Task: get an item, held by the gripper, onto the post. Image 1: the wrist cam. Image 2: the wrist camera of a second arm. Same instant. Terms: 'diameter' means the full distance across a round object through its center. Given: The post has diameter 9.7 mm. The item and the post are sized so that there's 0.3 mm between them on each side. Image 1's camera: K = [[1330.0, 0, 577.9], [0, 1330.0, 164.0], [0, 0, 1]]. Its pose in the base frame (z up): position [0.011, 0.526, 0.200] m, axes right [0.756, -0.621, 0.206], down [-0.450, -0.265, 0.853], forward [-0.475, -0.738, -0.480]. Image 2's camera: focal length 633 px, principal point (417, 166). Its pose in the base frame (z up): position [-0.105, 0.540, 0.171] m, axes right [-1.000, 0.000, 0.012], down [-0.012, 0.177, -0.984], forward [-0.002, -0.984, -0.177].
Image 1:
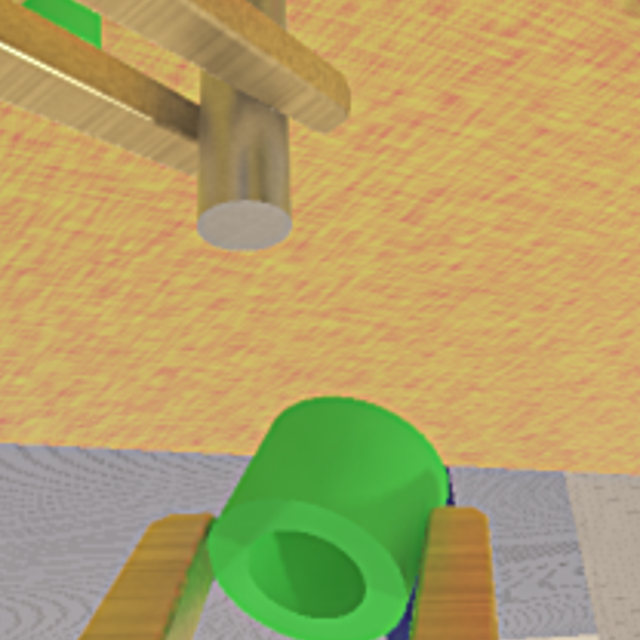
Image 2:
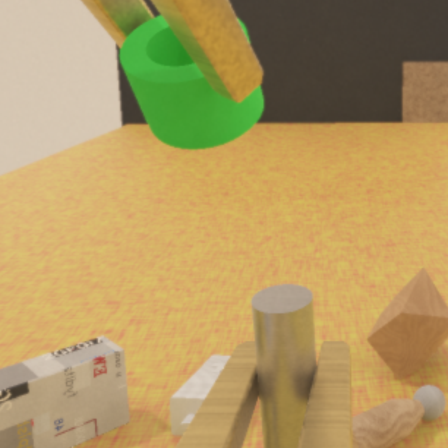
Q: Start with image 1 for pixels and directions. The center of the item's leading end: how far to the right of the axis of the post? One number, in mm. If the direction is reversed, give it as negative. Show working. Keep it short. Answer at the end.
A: Leading end at (357, 466), post at (244, 226)
Gap along the axis ≈ 29.7 mm
Pushed straight on, it lands at (343, 195)
Its miss has a component of 99.2 px to the right
Scale that way ≈ 9.86 px/mm
Offset = 99.2 / 9.86 = 10.1 mm
Answer: +10.1

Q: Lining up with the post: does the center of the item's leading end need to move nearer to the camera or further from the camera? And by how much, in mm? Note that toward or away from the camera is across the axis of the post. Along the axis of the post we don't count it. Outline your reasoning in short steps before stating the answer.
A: Image 1: leading end at (357, 466), post at (244, 226)
Image 2: leading end at (207, 111), post at (282, 298)
Let g be the gap along the axis, d the offset away from image 1's camera, and s the offset to the right in image 1
s ≈ 10.1 mm
In image 1 it looks 21.8 mm out along the axis: 0.84 g + 0.55 d - 0.02 s = 21.8
In image 2 it looks -9.3 mm across the axis (right is positive): 0.89 d - 0.46 s = -9.3
Solving: g = 29.6 mm, d = -5.2 mm
Answer: further, 5.2 mm

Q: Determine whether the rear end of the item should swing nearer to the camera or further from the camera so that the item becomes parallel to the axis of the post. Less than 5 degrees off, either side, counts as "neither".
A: further

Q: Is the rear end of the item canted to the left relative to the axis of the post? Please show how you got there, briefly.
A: Leading end at (357, 466)
10 mm back along its center line: (317, 550)
If it were straight, that would be at (362, 576)
The difference has a component of 45.4 px to the left
At about 11.98 px/mm, that's 45.4 / 11.98 = 3.8 mm
Its rear end leans asin(3.8 / 10) = 22° that way, so its leading end points to the right
Answer: yes
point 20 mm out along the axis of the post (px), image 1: (244, 401)
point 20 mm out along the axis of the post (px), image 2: (274, 179)
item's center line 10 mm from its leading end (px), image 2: (189, 58)
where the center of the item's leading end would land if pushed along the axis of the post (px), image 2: (224, 285)
